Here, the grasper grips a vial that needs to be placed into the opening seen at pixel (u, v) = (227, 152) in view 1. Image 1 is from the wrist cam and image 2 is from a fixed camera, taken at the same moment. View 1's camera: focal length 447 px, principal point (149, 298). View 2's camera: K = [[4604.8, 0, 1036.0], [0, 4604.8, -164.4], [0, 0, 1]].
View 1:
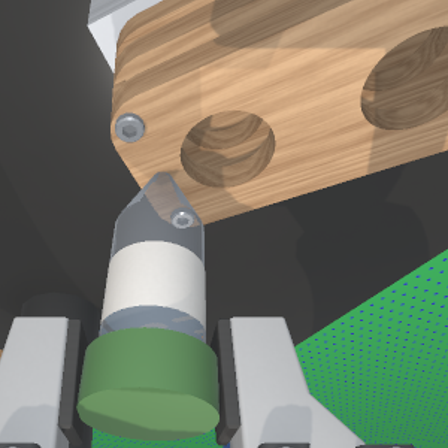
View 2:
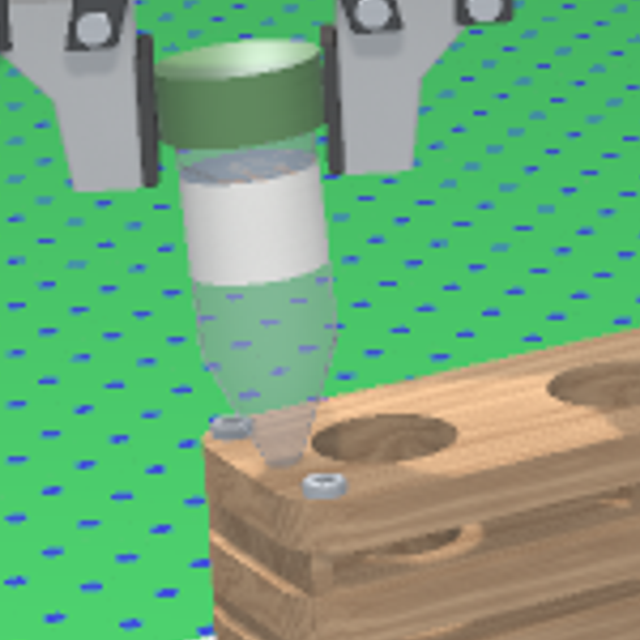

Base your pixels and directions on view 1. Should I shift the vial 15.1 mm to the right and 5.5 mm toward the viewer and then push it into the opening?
No. Tilt the vial's tail end 3° to the right and 3° away from the viewer, pivoting on its tip. Then make that move, and guide it straight in.
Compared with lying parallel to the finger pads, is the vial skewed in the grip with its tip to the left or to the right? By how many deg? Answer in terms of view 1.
Right, 3°
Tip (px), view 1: (162, 179)
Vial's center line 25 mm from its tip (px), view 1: (157, 261)
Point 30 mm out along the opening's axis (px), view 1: (242, 259)
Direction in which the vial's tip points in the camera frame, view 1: [0.06, -0.81, 0.58]
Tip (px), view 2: (283, 461)
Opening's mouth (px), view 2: (384, 438)
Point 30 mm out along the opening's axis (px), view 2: (373, 235)
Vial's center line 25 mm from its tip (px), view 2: (263, 289)
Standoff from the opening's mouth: 0.3 mm
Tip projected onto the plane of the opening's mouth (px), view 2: (284, 464)
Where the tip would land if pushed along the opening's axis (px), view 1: (162, 178)
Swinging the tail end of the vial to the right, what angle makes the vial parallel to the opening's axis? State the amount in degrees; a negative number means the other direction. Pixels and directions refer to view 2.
3
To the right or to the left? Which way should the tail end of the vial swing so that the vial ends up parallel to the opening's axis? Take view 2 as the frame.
Right
